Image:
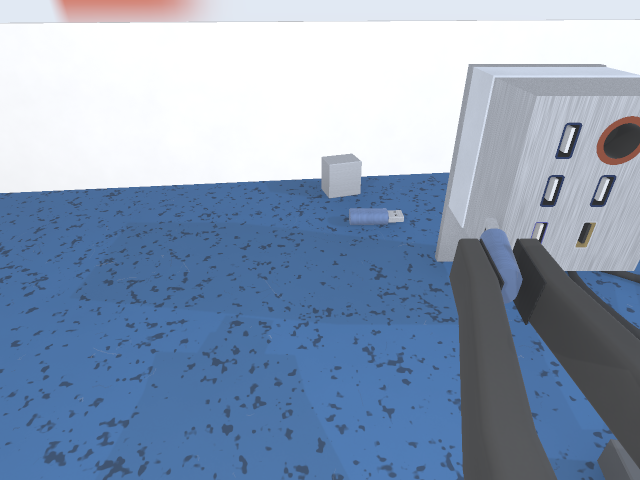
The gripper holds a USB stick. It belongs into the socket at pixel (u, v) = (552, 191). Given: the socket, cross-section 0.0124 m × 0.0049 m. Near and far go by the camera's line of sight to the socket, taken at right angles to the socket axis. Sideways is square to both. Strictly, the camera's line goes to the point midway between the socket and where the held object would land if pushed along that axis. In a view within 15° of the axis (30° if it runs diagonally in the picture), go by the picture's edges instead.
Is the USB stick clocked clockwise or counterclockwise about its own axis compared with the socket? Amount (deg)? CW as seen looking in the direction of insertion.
clockwise, 2 degrees

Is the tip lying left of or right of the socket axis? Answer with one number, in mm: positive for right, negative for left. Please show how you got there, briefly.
Tip at (487, 229), socket at (552, 191)
Gap along the axis ≈ 0.6 mm
Pushed straight in, it lands at (486, 229)
Its miss has a component of 74.0 px left
Scale that way ≈ 2.58 px/mm
Offset = 74.0 / 2.58 = 28.7 mm
=> -28.7

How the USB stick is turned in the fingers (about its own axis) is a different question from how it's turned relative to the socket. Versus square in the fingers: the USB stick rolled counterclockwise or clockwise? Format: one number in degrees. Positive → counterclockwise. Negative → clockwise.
-2

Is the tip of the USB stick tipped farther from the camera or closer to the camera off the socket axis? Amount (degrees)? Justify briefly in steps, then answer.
Tip at (487, 229)
30 mm back along its center line: (498, 268)
If it were straight, that would be at (515, 270)
The difference has a component of 9.8 px closer to the camera
At about 2.17 px/mm, that's 9.8 / 2.17 = 4.5 mm
Its rear end leans asin(4.5 / 30) = 9° that way, so its tip points farther from the camera
=> farther, 9 degrees
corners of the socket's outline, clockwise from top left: (550, 177), (562, 177), (553, 205), (541, 205)
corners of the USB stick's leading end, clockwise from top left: (485, 216), (496, 218), (489, 242), (478, 241)
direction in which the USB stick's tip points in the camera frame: [0.20, -0.51, 0.84]
